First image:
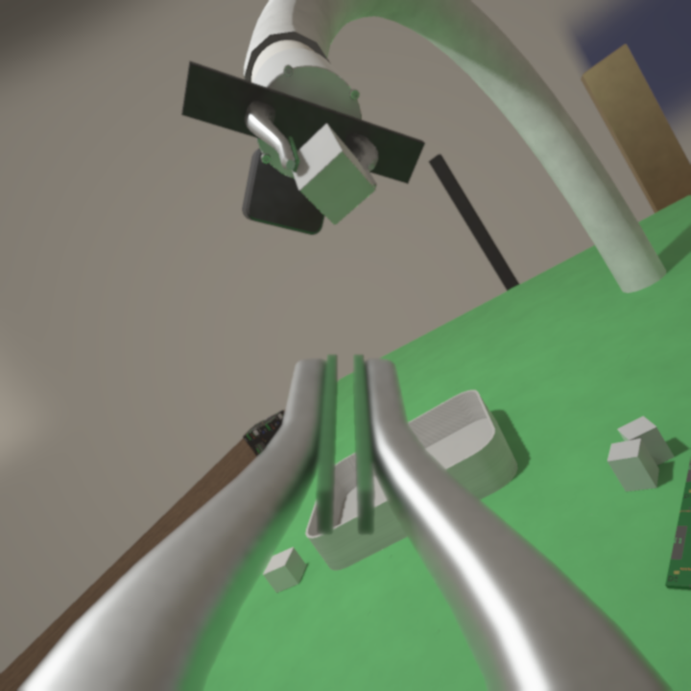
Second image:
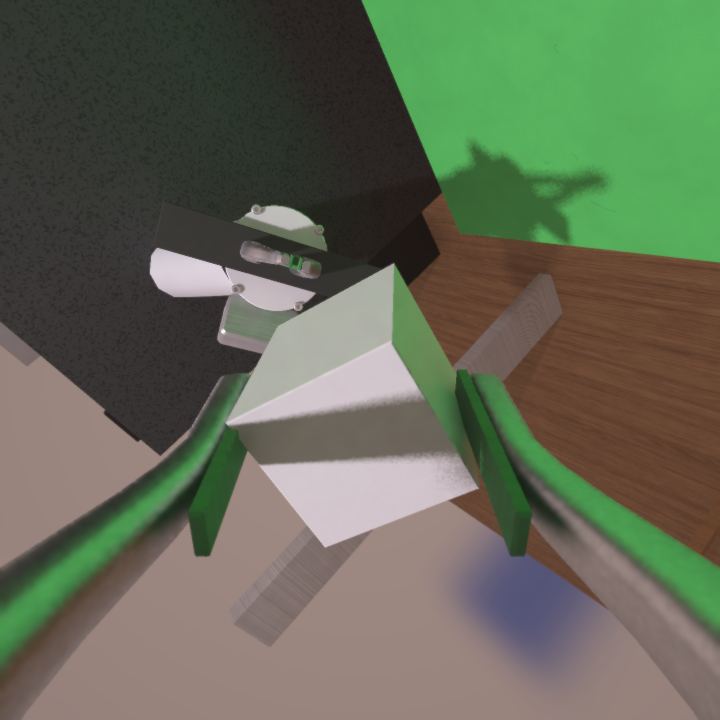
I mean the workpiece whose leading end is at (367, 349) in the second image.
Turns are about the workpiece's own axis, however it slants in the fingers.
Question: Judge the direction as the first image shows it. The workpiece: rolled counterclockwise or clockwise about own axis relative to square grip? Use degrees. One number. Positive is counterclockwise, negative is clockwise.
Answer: -30

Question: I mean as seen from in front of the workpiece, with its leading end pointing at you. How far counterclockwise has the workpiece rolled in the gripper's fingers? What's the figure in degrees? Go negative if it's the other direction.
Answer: -30

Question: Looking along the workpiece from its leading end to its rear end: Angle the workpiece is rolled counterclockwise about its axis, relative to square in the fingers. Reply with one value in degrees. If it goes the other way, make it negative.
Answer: -30
